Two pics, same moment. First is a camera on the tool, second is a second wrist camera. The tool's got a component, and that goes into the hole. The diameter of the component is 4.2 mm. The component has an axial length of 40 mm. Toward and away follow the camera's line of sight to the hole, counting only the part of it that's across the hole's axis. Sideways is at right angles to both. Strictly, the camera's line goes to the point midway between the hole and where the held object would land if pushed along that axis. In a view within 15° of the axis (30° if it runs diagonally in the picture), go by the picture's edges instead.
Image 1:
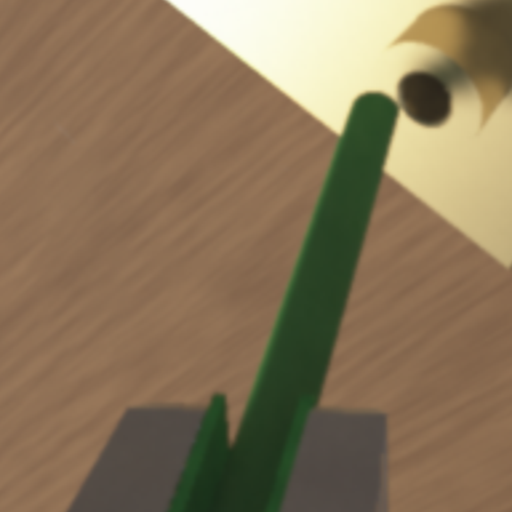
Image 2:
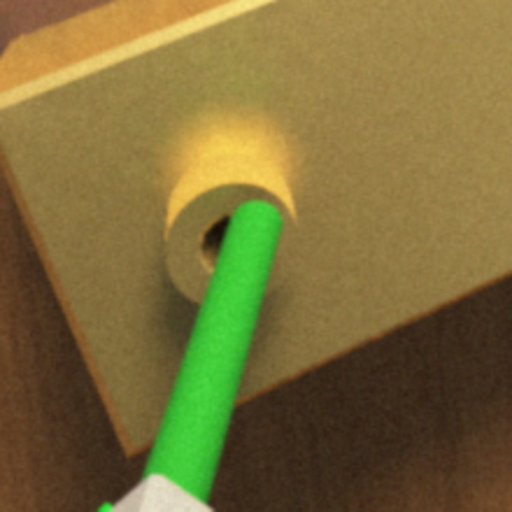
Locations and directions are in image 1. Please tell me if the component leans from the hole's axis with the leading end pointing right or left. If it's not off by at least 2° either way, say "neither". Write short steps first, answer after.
Leading end at [374, 111]
30 mm back along its center line: [271, 441]
If it were straight, that would be at [108, 404]
The difference has a component of 146.5 px right
At about 17.03 px/mm, that's 146.5 / 17.03 = 8.6 mm
Its tail end leans asin(8.6 / 30) = 17° that way, so its leading end points left
Answer: Left
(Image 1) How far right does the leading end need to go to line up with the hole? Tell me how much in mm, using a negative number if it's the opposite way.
2.5
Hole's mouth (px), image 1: [424, 99]
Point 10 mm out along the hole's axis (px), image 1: [360, 174]
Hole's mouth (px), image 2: [232, 245]
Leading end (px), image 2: [256, 223]
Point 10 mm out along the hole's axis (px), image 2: [235, 304]
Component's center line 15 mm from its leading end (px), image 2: [213, 364]
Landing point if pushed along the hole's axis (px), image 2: [255, 210]
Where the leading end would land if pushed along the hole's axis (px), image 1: [389, 94]
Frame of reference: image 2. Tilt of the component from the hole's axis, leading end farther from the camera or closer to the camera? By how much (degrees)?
13° closer
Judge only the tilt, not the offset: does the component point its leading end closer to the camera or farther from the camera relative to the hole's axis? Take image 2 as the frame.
Closer
